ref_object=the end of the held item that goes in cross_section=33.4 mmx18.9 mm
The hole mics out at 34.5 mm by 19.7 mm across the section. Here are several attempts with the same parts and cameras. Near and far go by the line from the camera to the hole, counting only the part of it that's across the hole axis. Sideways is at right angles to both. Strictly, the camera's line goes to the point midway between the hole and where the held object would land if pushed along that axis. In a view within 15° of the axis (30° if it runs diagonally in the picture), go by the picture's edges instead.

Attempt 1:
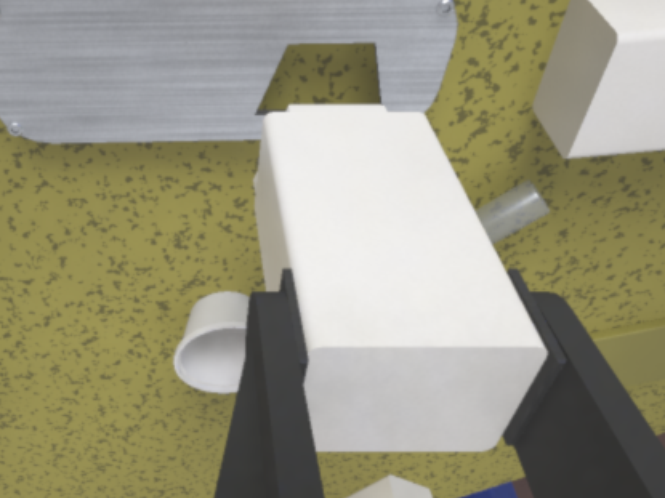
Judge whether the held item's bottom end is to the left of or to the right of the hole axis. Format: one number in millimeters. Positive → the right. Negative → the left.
-3
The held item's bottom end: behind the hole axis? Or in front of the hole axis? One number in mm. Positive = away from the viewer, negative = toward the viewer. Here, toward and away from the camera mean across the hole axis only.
-2
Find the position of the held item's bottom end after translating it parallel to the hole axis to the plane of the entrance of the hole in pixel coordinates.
x=310, y=78

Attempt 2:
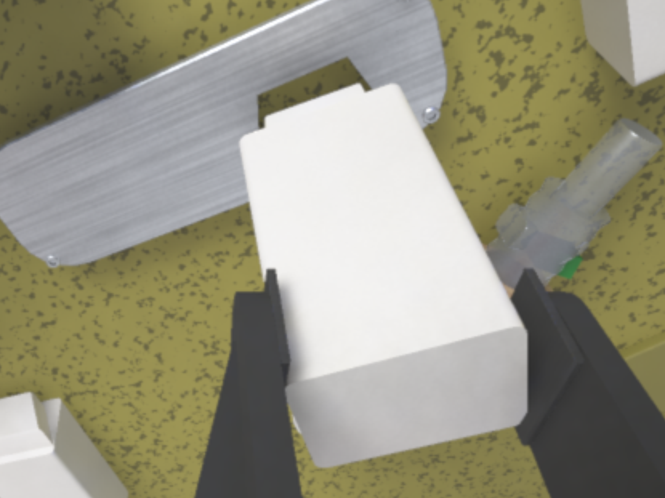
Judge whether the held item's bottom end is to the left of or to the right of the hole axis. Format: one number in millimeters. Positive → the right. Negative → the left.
0
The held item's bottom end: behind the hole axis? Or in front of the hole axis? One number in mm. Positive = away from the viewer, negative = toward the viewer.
0
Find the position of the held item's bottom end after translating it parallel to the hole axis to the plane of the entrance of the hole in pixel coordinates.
x=313, y=110

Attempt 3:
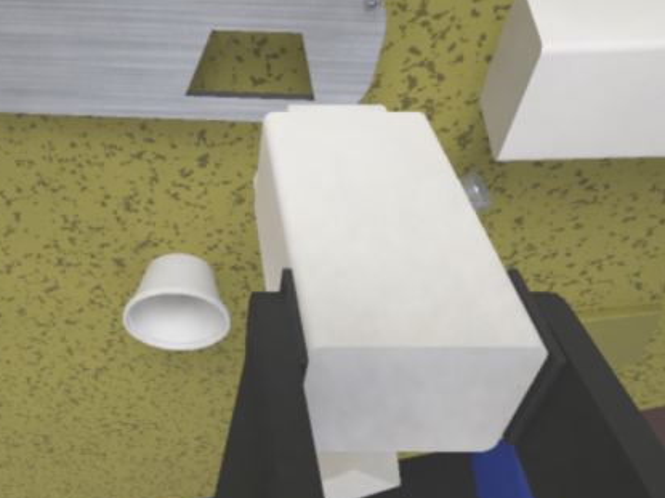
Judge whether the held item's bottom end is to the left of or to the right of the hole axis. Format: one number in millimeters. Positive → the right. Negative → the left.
17
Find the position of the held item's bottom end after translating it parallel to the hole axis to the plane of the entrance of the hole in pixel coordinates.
x=322, y=66

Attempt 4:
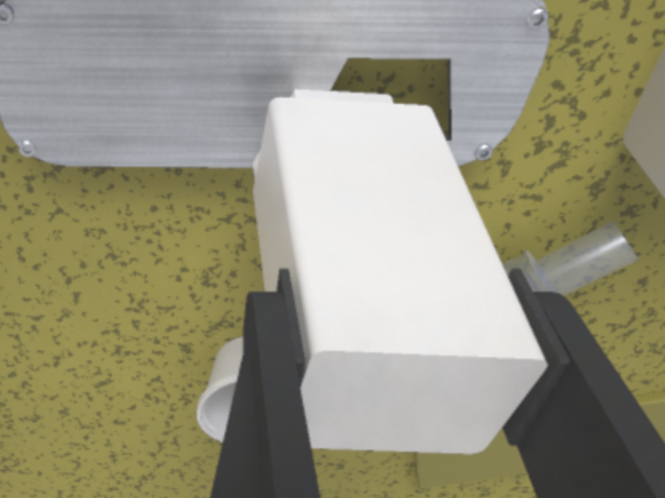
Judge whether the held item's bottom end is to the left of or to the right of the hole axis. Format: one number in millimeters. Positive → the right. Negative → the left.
-13
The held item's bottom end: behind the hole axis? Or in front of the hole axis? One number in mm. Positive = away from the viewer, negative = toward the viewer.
1
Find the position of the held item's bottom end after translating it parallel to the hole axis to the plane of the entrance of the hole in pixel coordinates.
x=331, y=128

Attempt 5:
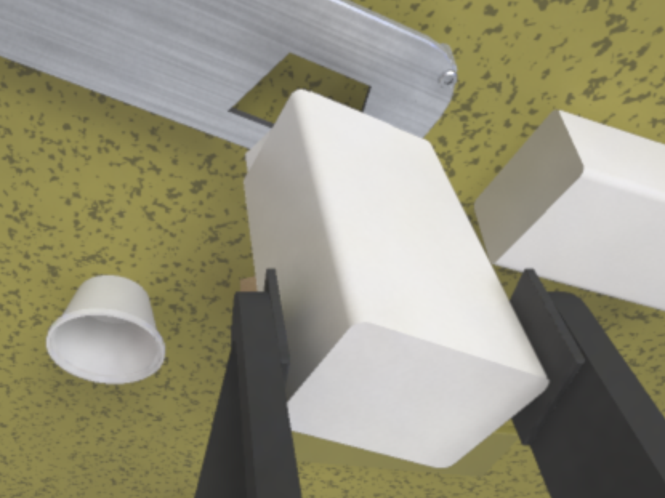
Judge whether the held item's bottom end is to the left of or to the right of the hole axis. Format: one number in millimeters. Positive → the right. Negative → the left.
3
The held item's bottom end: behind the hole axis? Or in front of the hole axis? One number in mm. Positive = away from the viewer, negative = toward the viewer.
2
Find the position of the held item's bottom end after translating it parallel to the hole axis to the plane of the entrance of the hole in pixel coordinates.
x=324, y=109

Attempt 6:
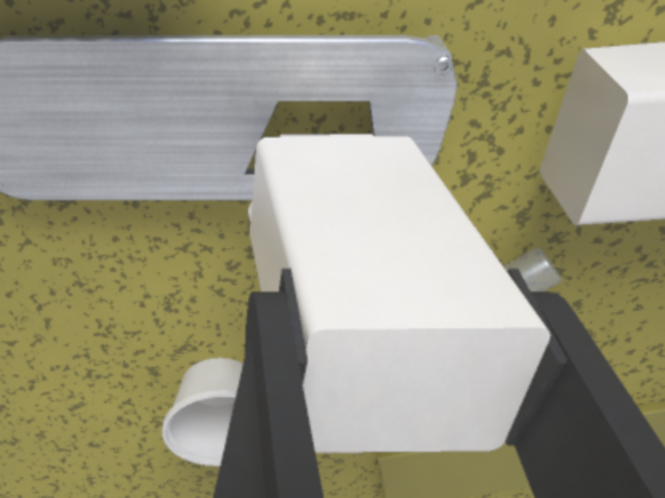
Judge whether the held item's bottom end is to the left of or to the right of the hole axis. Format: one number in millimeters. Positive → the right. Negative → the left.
-1
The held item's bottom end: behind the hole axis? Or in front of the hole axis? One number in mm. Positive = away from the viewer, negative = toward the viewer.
3
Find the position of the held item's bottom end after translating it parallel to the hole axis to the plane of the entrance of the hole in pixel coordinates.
x=314, y=151

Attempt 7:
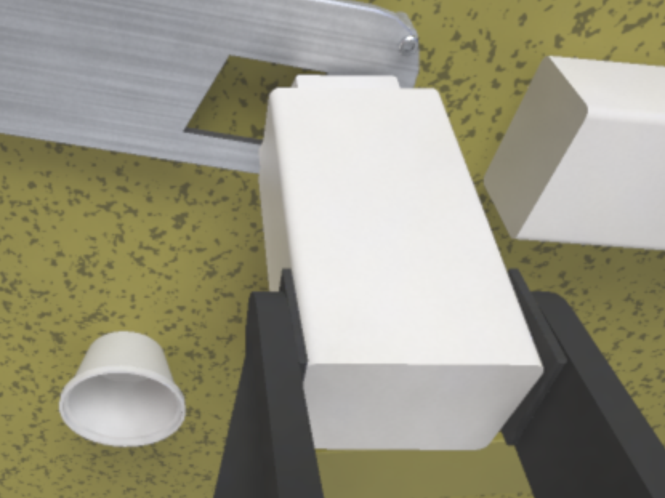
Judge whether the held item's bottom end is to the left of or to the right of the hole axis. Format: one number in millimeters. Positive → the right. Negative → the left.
15
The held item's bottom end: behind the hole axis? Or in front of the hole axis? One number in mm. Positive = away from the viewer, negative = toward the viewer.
6
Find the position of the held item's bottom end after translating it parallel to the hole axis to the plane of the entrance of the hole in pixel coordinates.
x=336, y=109

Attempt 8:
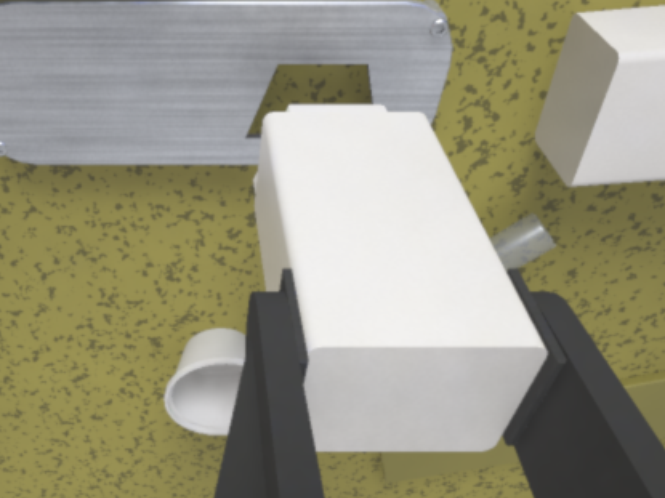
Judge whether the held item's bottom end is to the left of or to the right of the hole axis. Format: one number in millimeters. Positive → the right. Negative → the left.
0
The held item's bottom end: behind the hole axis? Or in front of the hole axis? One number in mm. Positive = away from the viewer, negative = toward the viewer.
0
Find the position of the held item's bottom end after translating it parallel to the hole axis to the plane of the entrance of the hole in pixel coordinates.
x=316, y=102
